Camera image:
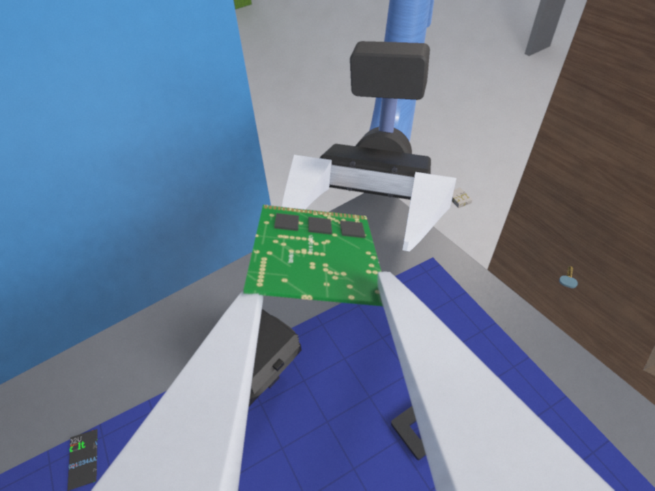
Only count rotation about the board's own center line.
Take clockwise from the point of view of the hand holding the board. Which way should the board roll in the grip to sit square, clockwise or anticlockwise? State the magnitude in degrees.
11° anticlockwise
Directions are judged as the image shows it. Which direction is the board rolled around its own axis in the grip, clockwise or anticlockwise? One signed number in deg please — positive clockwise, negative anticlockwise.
11
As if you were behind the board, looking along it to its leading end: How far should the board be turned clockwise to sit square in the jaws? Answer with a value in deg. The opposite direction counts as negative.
-11
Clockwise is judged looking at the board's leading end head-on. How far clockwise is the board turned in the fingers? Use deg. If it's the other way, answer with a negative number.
-11
